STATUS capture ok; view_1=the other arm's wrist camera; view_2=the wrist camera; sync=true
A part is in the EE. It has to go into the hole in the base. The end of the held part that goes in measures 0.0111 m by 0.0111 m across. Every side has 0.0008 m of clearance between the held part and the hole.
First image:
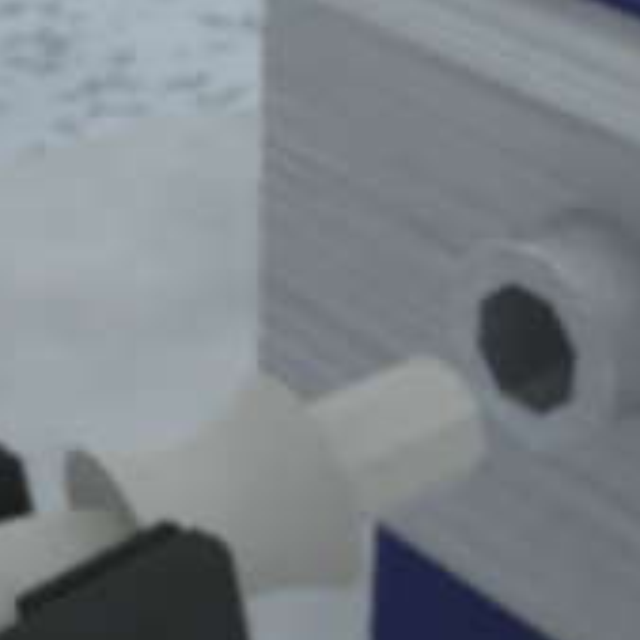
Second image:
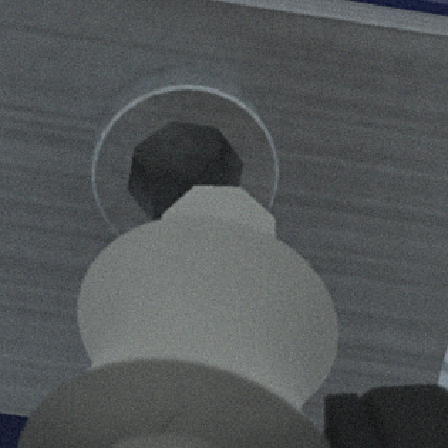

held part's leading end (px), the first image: [453, 412]
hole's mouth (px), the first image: [525, 349]
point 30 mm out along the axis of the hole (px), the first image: [280, 458]
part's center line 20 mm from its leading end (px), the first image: [264, 497]
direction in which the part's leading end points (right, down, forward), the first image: [0.89, -0.37, 0.28]
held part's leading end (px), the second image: [220, 229]
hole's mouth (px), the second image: [185, 176]
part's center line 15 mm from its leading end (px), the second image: [205, 317]
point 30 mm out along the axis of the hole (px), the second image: [213, 304]
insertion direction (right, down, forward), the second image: [0.00, -0.23, 0.97]
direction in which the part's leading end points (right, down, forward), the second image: [0.19, -0.33, 0.92]
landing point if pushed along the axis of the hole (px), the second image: [208, 187]
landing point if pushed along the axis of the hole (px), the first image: [546, 370]
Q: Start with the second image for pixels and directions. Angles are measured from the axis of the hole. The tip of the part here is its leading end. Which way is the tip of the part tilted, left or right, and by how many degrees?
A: Right, 12 degrees
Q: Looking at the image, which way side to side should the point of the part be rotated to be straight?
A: Left
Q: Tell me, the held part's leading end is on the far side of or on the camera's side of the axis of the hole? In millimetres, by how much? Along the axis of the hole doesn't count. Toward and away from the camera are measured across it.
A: 2.0 mm to the far side
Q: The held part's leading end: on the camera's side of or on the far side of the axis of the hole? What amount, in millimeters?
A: 2.0 mm to the far side
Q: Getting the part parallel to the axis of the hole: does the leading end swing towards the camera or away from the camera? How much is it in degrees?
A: 4 degrees away
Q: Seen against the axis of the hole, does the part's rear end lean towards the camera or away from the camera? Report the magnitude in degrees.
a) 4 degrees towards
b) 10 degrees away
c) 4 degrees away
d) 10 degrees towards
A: c
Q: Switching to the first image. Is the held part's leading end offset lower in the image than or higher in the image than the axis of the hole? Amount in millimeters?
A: 2.6 mm lower
